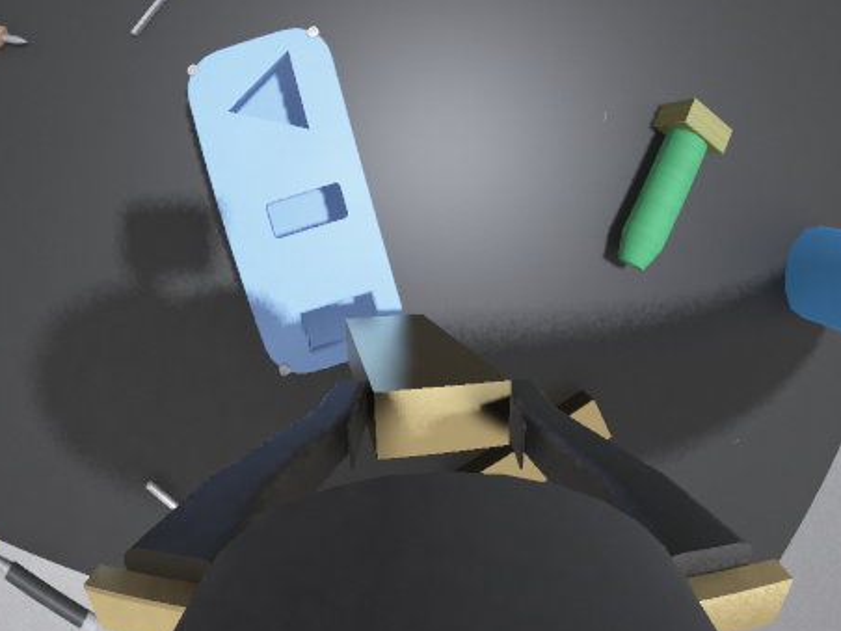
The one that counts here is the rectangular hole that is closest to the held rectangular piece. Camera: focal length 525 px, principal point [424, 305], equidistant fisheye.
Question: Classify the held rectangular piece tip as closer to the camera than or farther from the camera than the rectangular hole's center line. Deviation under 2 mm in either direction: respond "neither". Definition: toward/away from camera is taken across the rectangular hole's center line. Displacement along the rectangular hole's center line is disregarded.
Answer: farther
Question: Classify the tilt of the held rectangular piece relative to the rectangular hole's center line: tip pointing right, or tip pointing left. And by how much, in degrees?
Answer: 3° left
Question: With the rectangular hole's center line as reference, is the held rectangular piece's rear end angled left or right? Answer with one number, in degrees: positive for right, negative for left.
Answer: 3
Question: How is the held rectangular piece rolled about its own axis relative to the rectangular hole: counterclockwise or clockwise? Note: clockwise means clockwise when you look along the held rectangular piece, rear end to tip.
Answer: clockwise
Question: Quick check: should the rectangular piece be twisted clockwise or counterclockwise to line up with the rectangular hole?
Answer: counterclockwise
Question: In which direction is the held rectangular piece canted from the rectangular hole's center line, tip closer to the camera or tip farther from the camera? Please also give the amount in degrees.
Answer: 5° farther
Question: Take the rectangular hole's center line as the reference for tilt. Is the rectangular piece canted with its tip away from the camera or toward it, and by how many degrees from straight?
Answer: Tip away from the camera, 5°
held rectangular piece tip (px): [385, 335]
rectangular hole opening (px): [341, 322]
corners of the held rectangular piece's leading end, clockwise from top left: [345, 318], [422, 314], [423, 352], [347, 357]
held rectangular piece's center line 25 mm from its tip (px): [394, 348]
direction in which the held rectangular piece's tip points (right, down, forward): [-0.21, -0.14, 0.97]
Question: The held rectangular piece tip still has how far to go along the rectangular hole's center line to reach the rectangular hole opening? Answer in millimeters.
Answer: Hard to tell from nearly end-on: about 19 to 45 mm. A look from the side would settle it.
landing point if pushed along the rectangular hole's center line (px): [380, 321]
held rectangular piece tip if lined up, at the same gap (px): [342, 337]
